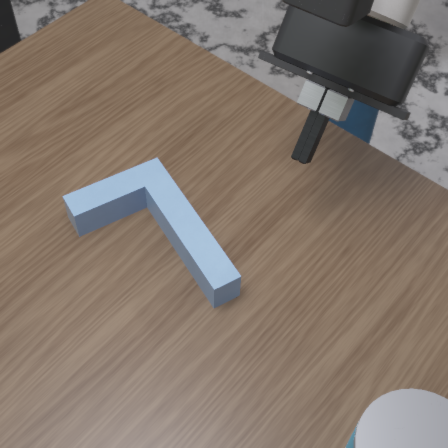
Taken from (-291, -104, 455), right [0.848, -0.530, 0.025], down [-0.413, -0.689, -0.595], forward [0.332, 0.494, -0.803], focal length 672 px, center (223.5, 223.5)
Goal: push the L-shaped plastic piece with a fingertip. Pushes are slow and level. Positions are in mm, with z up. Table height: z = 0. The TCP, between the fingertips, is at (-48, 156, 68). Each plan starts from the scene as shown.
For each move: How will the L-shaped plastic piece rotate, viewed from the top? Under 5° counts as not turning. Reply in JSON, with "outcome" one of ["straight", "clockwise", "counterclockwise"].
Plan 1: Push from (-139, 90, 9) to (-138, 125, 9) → {"outcome": "straight"}
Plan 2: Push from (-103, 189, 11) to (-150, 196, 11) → {"outcome": "straight"}
